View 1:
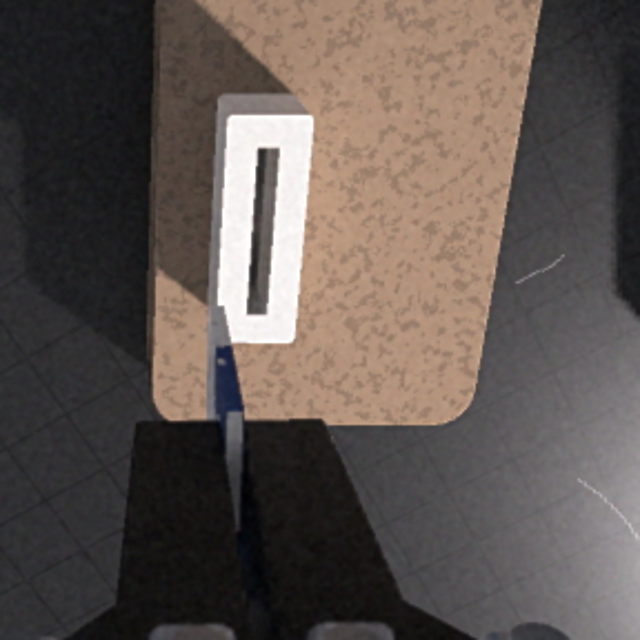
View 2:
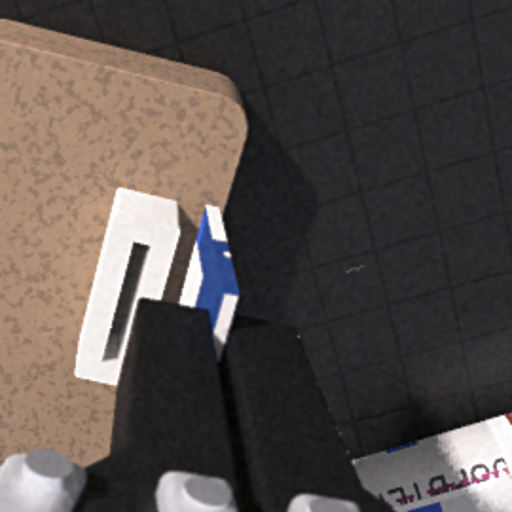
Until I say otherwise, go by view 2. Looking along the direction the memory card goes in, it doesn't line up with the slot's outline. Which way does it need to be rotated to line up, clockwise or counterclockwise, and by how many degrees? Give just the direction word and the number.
clockwise 2
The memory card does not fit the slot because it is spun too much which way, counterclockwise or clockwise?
counterclockwise
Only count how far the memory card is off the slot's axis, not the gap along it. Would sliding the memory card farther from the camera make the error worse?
No
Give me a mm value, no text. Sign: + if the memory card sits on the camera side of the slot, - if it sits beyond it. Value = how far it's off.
14
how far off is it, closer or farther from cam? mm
closer, 14 mm
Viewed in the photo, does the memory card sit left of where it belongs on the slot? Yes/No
No
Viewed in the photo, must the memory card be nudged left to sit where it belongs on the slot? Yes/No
Yes
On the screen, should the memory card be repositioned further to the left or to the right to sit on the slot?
It should be repositioned further to the left.
